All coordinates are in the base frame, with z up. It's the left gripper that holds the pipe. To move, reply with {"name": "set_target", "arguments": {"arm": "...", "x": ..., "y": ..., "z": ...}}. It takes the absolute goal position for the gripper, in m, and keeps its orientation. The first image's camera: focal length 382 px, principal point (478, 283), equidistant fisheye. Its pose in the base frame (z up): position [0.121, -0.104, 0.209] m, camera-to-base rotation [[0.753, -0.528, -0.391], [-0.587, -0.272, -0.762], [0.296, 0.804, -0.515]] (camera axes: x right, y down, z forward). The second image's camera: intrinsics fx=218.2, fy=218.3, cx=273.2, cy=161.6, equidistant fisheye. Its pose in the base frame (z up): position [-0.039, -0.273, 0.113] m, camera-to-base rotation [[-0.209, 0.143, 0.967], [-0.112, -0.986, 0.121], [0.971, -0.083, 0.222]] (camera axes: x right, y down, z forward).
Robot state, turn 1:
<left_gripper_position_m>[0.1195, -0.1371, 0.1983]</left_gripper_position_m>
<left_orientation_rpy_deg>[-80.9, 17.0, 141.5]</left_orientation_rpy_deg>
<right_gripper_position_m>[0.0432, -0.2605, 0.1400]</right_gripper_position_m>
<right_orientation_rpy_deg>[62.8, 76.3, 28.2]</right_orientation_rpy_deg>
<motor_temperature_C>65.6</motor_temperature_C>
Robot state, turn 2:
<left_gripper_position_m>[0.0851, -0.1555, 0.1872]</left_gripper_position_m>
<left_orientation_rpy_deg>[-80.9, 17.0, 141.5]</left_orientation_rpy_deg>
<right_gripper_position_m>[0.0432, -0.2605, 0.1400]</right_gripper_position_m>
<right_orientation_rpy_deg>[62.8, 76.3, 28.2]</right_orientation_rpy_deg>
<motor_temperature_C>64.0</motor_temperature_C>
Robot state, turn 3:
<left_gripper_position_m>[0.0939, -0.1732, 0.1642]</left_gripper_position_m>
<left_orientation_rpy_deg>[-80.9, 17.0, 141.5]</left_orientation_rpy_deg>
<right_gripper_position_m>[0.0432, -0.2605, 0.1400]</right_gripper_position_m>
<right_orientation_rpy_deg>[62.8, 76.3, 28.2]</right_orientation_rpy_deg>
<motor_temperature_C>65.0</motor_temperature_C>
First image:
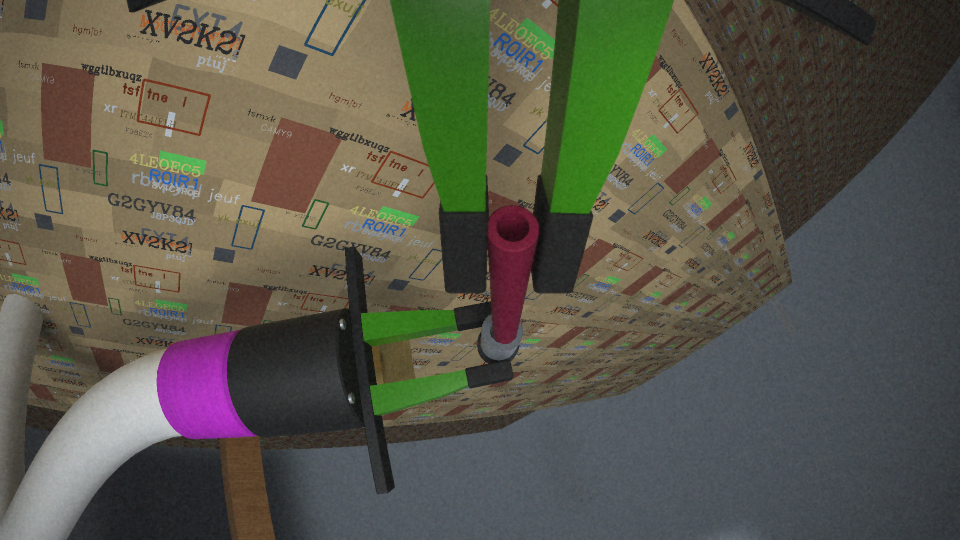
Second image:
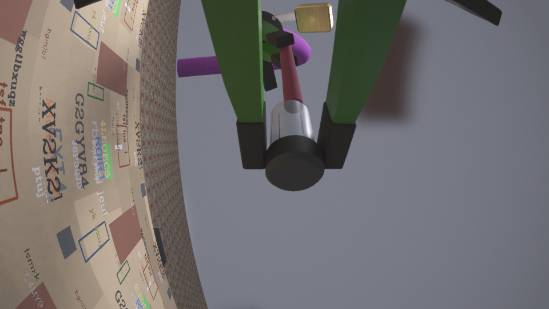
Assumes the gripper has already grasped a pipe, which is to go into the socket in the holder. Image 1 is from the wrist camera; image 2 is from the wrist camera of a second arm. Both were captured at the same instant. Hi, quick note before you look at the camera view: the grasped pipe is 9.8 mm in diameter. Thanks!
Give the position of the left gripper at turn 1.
[0.1195, -0.1371, 0.1983]

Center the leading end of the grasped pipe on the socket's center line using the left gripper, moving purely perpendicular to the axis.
{"name": "set_target", "arguments": {"arm": "left", "x": 0.0945, "y": -0.1729, "z": 0.1617}}
